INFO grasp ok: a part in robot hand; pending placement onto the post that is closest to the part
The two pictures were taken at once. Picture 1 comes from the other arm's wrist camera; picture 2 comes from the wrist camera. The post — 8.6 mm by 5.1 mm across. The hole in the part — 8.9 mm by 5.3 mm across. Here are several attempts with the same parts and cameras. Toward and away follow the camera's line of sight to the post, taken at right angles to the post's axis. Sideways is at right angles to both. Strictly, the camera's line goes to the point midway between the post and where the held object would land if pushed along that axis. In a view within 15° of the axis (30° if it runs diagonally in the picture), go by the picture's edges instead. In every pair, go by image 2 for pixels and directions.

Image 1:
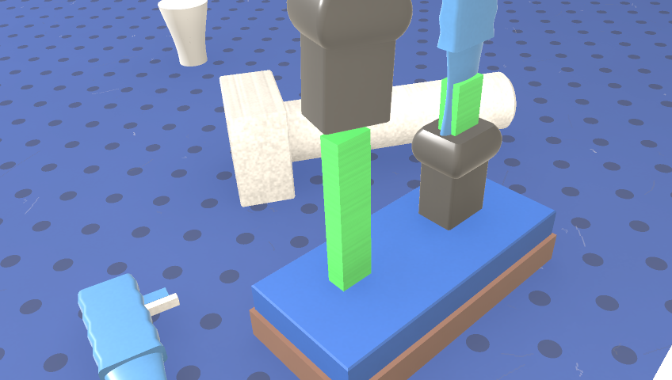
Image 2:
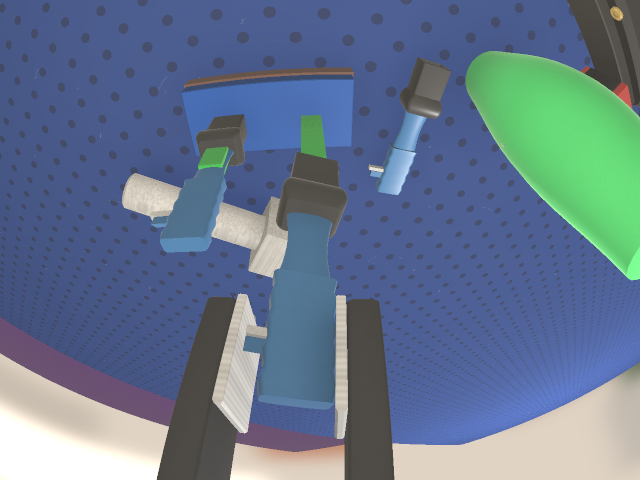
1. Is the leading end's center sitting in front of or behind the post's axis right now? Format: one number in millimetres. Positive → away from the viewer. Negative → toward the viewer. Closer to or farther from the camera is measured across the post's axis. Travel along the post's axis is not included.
0.0

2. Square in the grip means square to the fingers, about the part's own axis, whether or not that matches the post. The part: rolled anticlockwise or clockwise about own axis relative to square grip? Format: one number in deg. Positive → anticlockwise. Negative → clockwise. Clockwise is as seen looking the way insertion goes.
-16

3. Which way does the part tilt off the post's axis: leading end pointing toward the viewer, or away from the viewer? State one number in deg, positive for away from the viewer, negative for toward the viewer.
0

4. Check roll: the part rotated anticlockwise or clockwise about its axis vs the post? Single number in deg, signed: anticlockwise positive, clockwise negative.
-15

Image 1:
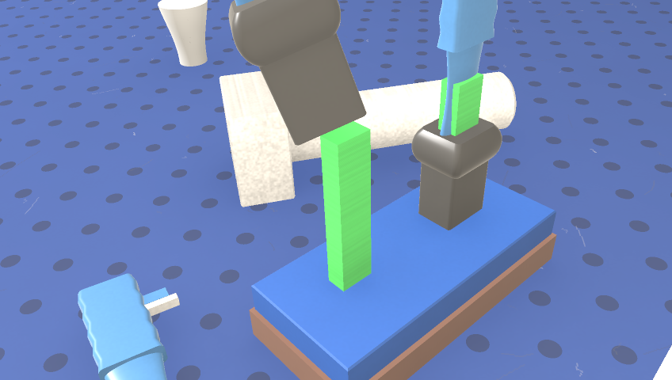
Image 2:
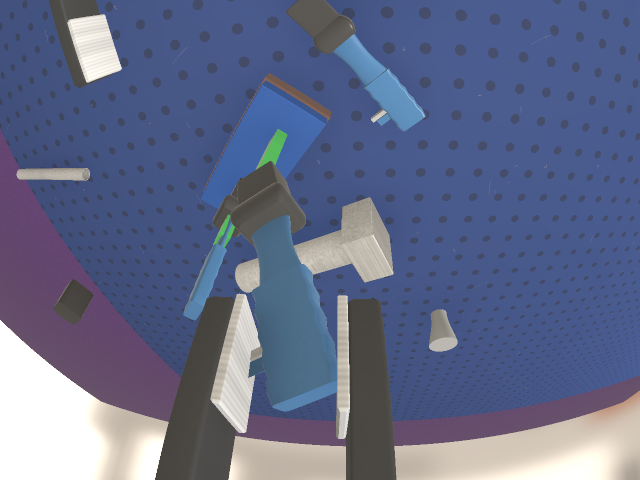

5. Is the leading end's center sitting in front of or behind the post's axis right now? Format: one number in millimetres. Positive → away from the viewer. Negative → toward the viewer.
-4.1

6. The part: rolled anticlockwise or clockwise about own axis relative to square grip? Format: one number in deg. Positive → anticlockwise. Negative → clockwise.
26

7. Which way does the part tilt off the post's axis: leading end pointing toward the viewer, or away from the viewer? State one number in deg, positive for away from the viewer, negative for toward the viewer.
10

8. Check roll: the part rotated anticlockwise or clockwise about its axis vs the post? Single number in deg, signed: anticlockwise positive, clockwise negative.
-28

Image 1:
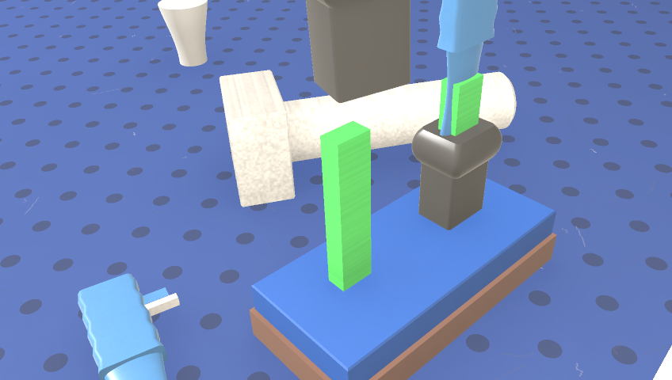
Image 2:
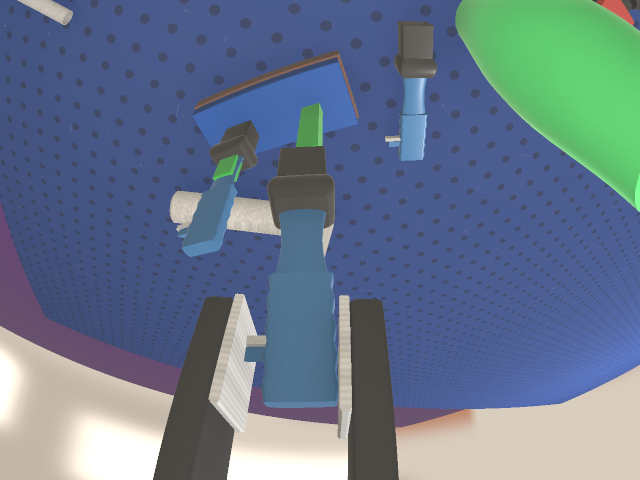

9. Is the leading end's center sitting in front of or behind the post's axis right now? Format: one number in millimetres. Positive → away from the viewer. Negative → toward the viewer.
-5.3

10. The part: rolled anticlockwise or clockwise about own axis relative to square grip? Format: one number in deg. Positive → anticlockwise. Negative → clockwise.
0

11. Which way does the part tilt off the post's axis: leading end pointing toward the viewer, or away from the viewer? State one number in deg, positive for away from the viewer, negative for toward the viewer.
0

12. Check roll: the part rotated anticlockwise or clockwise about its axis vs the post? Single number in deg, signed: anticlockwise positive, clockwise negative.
-16

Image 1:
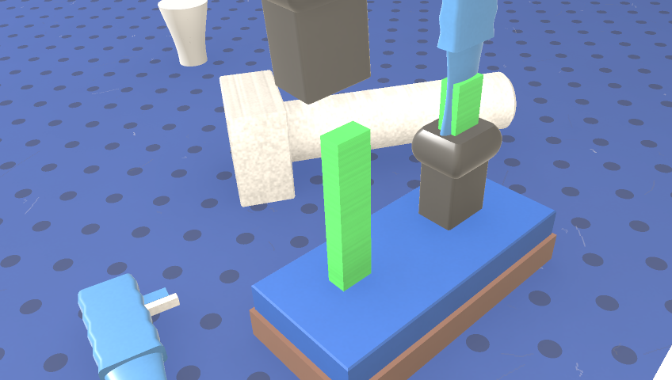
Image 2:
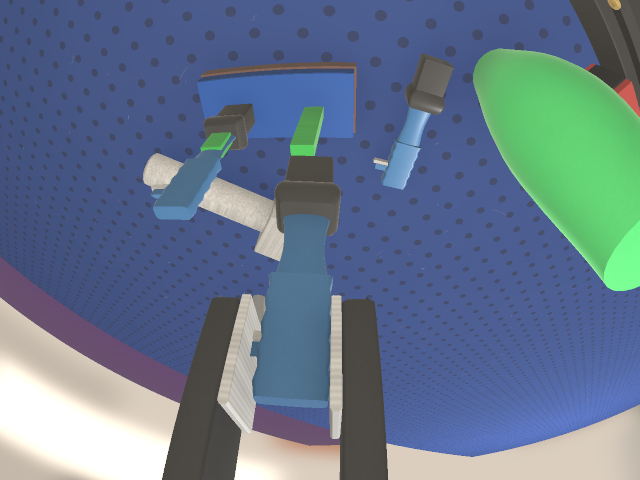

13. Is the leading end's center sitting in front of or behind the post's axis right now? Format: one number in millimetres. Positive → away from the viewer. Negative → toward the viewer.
-1.3

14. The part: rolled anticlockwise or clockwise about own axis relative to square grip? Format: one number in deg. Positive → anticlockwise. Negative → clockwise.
-4

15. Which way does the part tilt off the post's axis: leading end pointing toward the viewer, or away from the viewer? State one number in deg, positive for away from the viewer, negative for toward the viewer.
2

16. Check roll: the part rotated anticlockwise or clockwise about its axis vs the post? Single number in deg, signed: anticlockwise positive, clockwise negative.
-4
